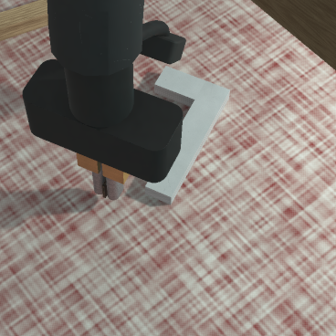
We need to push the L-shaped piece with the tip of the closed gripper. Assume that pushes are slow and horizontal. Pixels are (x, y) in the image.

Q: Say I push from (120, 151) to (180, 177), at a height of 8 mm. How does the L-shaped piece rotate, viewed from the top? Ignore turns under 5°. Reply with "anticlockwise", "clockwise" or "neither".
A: anticlockwise
